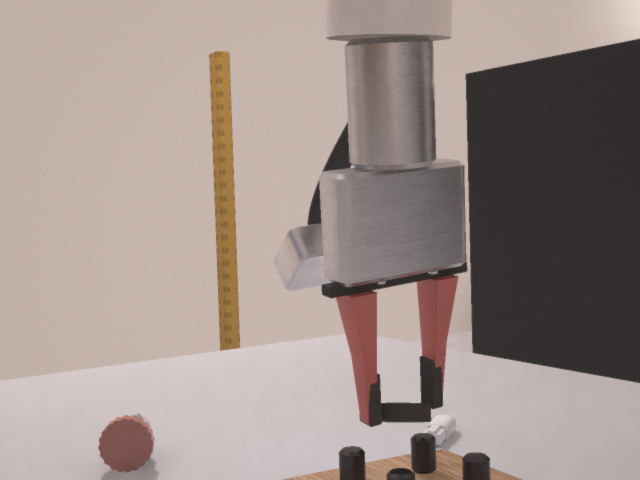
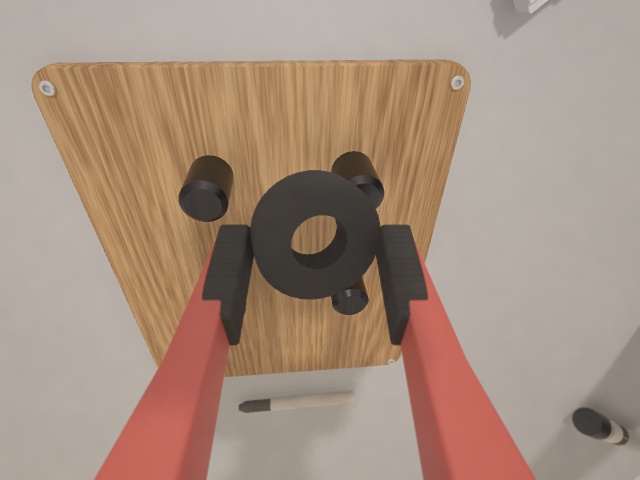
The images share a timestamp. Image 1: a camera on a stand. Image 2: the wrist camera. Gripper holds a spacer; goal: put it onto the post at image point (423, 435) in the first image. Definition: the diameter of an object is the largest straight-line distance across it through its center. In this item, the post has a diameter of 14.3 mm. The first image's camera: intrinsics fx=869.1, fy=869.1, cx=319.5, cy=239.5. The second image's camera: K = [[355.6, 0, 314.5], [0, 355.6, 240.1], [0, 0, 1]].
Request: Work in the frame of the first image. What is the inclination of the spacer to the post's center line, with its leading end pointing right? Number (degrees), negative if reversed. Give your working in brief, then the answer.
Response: Leading end at [400, 421]
10 mm back along its center line: [400, 403]
If it were straight, that would be at [400, 403]
The difference has a component of 0.2 px right
At about 1.8 px/mm, that's 0.2 / 1.8 = 0.1 mm
Its back end leans asin(0.1 / 10) = 1° that way, so its leading end points left
=> -1
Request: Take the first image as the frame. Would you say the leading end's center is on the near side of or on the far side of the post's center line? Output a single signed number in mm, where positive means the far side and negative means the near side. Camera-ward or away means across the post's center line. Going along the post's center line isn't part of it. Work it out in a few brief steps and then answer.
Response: The first image: leading end at [400, 421], post at [423, 435]
The second image: leading end at [310, 229], post at [362, 199]
Let g be the gap along the axis, d the offset away from the first image's camera, and s the offset to the right in the first image
s ≈ -12.2 mm
In the first image it looks 7.7 mm out along the axis: 0.96 g + 0.26 d = 7.7
In the second image it looks -16.2 mm across the axis (right is positive): 0.84 d + 0.55 s = -16.2
Solving: g = 11.1 mm, d = -11.3 mm
=> -11.3
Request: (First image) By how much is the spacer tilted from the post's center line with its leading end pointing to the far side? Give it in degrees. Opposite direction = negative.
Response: -17
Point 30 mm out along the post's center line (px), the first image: [421, 383]
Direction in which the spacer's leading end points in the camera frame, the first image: [-0.01, 0.97, -0.25]
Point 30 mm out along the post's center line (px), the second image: [387, 264]
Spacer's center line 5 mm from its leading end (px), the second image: [315, 236]
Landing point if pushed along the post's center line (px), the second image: [308, 208]
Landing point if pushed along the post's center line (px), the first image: [401, 440]
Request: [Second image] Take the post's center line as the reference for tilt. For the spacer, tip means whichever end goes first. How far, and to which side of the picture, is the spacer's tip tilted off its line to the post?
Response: 13° to the left
